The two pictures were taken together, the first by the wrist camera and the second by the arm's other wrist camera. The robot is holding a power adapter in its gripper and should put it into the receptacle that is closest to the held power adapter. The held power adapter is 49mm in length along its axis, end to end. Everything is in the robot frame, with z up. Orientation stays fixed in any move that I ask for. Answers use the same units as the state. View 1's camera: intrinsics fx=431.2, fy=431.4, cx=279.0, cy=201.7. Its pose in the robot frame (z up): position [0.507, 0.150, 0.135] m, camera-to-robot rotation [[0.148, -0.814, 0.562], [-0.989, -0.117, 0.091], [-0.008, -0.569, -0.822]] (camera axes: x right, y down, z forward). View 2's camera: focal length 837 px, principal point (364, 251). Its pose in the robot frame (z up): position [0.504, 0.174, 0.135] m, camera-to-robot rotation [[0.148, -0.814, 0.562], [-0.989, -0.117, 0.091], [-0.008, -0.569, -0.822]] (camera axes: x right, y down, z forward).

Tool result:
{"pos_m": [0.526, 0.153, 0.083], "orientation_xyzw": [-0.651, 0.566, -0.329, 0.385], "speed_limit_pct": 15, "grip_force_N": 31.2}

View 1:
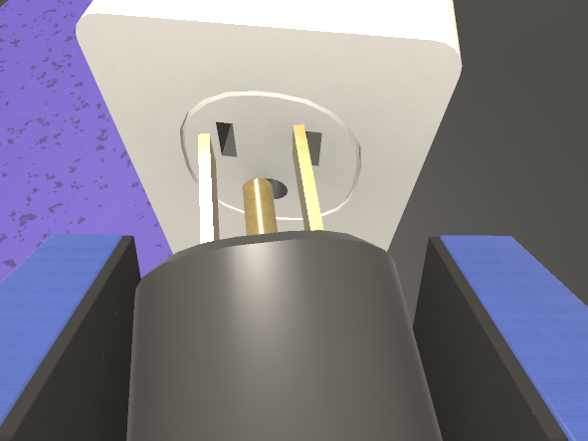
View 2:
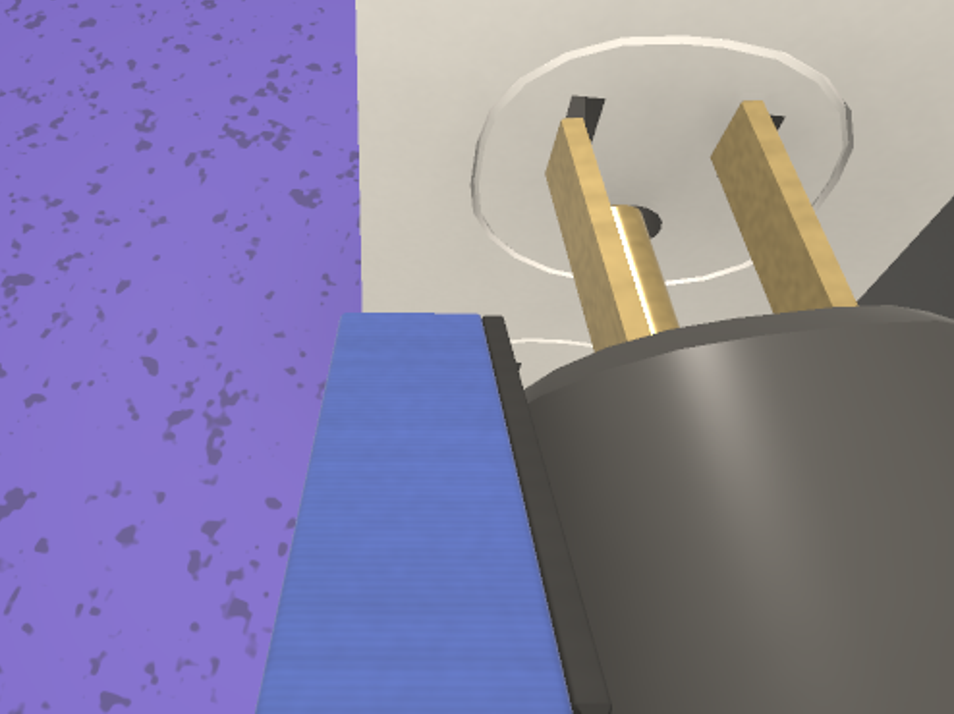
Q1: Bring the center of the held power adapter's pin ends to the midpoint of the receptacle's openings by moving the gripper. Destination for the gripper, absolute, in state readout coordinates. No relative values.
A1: [0.528, 0.151, 0.080]
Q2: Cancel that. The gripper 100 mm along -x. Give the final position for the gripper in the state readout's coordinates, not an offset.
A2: [0.426, 0.153, 0.083]
